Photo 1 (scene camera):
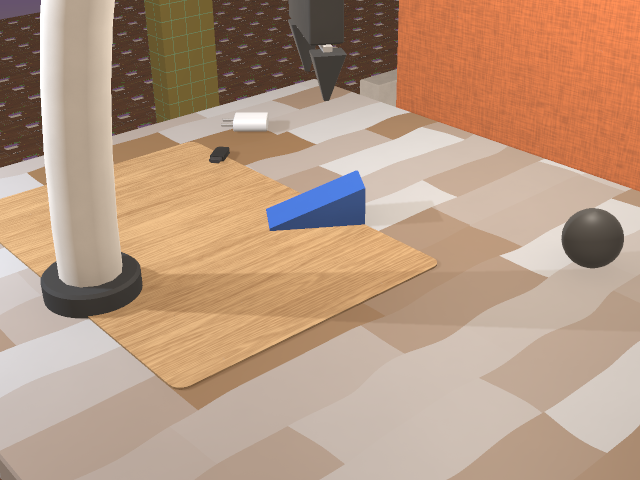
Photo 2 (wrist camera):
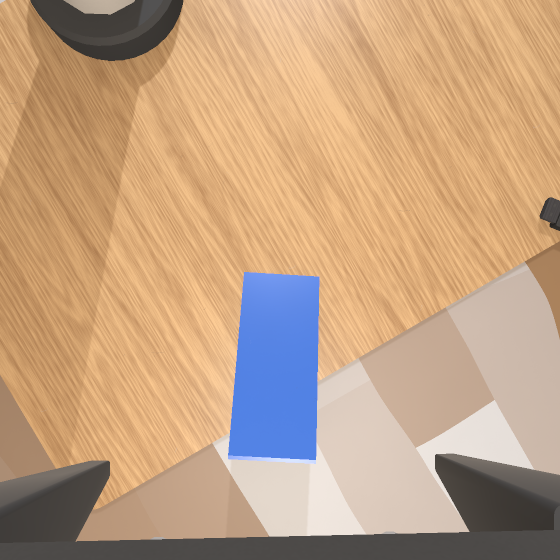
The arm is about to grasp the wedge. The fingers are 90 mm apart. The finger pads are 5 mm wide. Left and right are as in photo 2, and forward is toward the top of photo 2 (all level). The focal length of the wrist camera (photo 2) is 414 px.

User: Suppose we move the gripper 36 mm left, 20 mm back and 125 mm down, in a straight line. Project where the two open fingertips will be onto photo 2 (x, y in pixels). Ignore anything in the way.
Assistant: [132, 401] and [288, 398]

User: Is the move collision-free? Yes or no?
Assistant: No

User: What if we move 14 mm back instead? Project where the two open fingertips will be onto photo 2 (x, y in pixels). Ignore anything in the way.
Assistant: [110, 520] and [435, 512]

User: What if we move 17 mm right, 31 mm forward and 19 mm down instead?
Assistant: [185, 344] and [463, 340]

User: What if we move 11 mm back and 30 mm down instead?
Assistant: [143, 459] and [401, 454]

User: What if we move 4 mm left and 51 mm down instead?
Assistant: [149, 408] and [375, 404]

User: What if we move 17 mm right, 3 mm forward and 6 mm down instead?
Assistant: [177, 446] and [483, 440]

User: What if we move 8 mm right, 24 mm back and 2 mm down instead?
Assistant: [143, 549] and [459, 541]
